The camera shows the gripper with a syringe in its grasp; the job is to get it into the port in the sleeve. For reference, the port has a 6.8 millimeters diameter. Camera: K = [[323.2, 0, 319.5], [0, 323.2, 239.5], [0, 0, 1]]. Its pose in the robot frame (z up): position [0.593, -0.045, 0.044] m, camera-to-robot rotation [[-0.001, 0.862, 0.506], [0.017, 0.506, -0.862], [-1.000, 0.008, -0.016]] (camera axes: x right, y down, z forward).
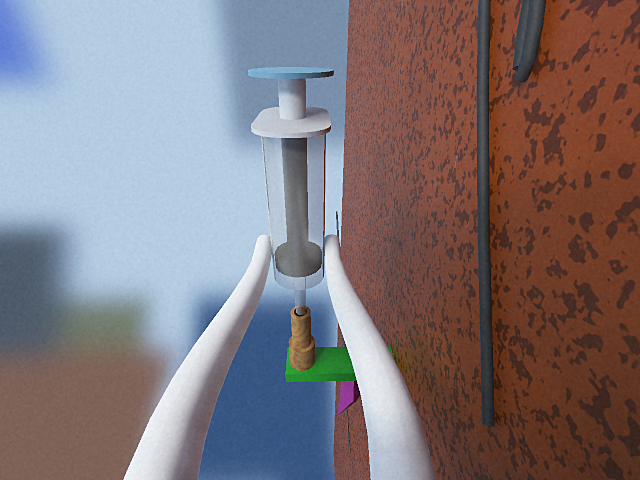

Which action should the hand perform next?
It's lined up and straight, so slide it straight in.

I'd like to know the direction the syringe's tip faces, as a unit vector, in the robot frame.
[1.00, -0.02, 0.00]

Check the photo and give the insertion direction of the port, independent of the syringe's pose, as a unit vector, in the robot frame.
[1.00, -0.02, 0.00]

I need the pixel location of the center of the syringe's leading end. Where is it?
(300,311)

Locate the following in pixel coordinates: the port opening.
(300,311)

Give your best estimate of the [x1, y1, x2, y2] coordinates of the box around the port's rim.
[293, 307, 307, 316]

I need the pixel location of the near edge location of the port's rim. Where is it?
(300,316)

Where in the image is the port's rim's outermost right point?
(307,311)

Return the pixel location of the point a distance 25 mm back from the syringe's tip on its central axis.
(299,272)

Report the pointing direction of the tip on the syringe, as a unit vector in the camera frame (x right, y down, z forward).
[0.00, 0.85, 0.52]

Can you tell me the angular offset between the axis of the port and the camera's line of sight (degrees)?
46

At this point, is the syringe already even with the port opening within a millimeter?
yes
